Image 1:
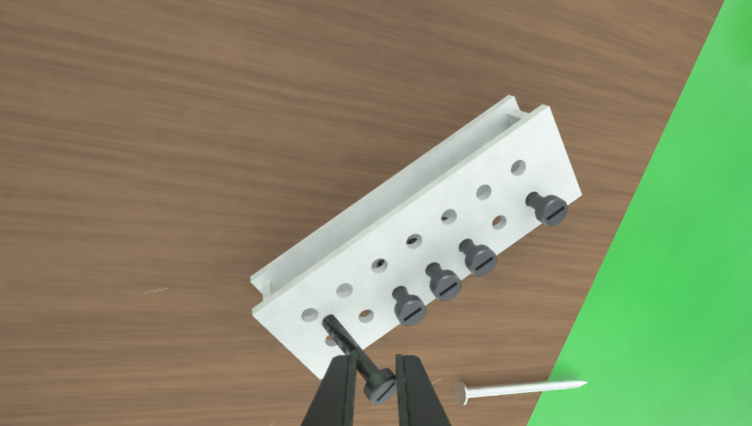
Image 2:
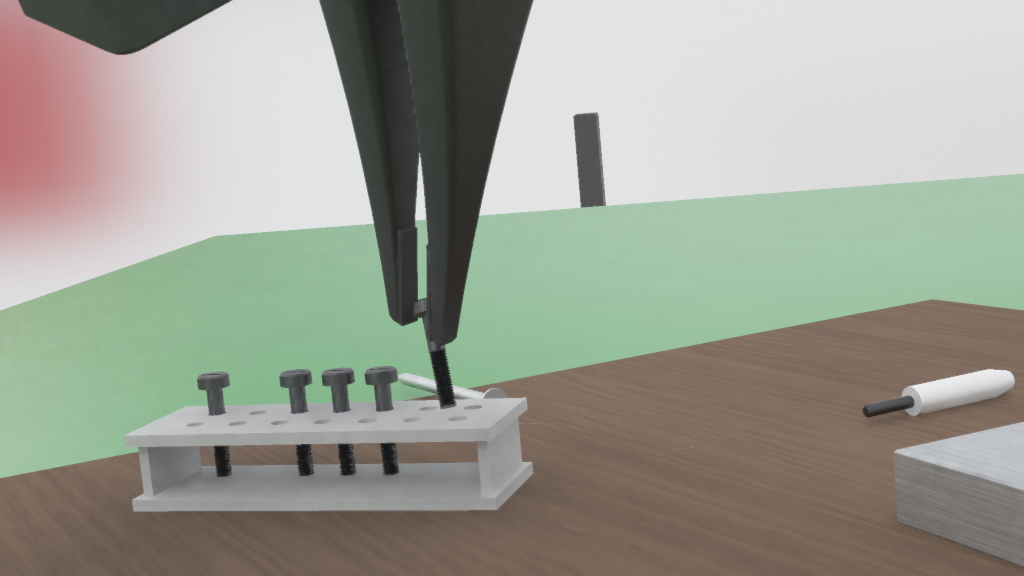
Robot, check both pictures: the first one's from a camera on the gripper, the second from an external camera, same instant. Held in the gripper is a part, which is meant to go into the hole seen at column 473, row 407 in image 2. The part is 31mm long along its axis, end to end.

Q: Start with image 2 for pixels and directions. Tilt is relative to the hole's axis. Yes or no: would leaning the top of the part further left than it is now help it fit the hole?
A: no

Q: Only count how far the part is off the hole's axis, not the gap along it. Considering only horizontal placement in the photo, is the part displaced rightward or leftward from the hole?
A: It's displaced leftward.

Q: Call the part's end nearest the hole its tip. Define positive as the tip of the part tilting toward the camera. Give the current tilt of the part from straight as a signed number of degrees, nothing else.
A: 20

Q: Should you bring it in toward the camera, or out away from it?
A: Out away from it

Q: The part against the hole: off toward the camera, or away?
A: toward the camera
